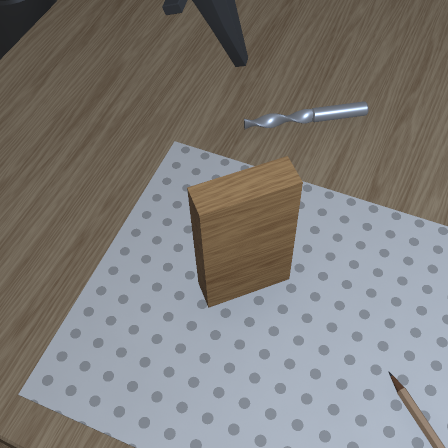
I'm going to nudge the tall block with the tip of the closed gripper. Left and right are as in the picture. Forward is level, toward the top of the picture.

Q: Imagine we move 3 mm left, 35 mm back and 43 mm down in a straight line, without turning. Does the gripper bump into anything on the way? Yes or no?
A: No
